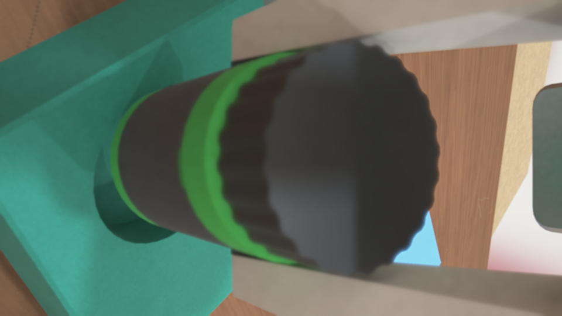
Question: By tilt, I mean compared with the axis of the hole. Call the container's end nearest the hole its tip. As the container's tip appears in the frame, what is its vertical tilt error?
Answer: Tip tilted down

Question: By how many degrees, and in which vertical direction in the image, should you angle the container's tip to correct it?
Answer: 9° up

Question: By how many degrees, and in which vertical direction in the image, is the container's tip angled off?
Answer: 9° down

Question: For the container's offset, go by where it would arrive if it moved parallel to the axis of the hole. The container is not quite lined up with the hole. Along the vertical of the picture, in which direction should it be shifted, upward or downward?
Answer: Downward

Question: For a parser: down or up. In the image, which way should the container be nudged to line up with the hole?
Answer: down

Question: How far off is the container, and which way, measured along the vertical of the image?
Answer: 2.9 mm toward the top

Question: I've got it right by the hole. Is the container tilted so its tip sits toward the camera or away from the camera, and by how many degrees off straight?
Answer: Tip away from the camera, 26°

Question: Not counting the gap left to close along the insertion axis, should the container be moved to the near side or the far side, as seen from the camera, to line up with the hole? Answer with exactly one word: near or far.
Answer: far
